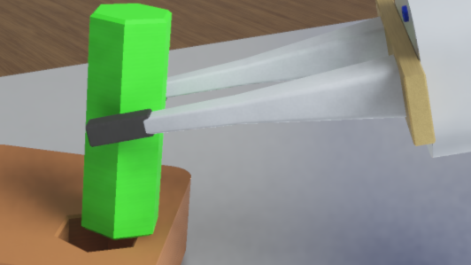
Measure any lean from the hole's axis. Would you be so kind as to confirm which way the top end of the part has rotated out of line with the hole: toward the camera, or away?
Away
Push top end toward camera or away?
toward
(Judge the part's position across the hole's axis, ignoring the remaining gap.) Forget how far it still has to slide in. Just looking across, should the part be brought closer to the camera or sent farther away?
closer
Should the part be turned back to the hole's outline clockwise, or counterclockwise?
clockwise
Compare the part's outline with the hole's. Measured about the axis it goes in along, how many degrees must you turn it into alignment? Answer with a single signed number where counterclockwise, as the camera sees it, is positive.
-4.0 degrees
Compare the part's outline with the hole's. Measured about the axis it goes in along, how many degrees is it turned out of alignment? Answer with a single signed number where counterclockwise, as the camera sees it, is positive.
+4.0 degrees
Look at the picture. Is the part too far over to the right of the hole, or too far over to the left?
right
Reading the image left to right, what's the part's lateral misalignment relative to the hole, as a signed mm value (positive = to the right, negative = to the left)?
+7.3 mm
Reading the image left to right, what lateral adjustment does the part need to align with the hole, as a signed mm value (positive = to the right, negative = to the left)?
-7.3 mm
